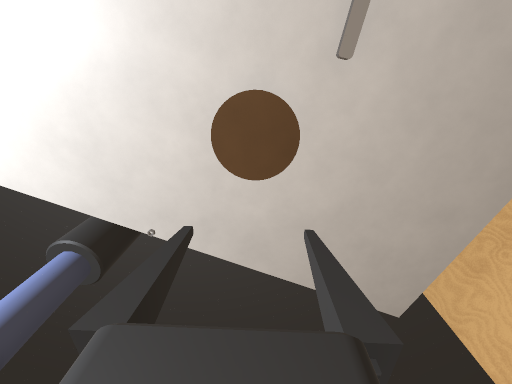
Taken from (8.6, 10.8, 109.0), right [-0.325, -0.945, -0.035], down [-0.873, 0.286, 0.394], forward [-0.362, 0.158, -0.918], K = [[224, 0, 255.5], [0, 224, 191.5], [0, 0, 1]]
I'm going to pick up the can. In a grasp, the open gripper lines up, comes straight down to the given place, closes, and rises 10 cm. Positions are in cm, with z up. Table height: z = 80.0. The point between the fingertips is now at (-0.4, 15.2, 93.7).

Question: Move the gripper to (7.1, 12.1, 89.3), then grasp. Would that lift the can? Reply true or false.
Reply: true

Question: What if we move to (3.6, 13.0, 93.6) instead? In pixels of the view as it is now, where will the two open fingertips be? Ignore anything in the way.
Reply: (196, 175) and (318, 178)

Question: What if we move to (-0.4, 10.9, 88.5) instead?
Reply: (247, 189) and (338, 191)

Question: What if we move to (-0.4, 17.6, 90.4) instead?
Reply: (180, 217) and (272, 219)
